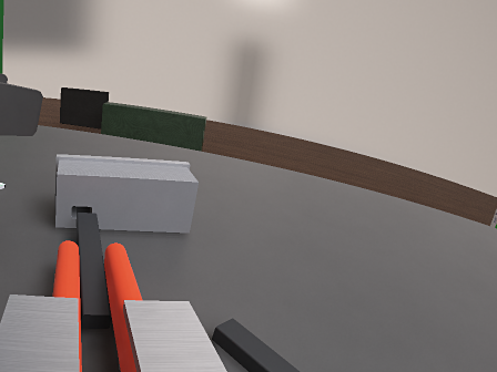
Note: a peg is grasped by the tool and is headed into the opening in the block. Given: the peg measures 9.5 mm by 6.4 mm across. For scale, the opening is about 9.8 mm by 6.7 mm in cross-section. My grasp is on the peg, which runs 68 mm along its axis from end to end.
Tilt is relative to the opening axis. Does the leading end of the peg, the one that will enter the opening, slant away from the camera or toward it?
toward
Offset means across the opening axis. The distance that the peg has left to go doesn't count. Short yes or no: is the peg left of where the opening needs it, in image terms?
No
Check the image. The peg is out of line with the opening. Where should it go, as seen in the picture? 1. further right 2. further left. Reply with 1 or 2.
2
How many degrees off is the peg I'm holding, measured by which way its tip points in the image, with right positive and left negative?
-2°
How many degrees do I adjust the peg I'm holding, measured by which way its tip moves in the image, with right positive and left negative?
2°
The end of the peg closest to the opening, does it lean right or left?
It leans left.
